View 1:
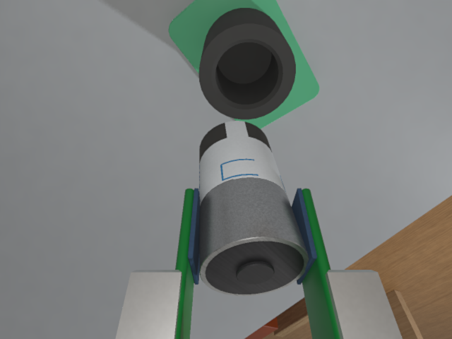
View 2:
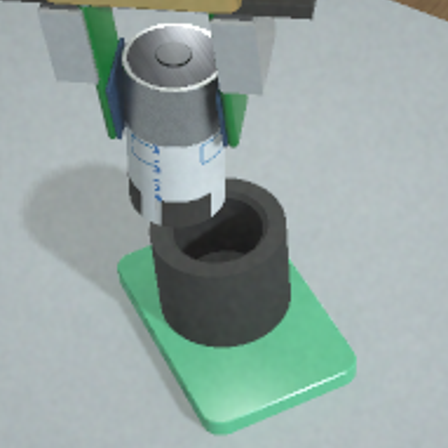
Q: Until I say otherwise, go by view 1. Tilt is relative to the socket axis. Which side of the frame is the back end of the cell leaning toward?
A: Right
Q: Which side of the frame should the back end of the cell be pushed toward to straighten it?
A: Left
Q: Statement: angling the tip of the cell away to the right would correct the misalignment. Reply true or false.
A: true
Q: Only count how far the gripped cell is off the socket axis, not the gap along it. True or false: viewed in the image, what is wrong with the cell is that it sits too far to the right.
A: False
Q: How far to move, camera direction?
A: 20.1 mm toward the camera.
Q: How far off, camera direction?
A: 20.1 mm too far from the camera.
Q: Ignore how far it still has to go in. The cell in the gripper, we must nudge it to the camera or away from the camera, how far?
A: To the camera, 20.1 mm.
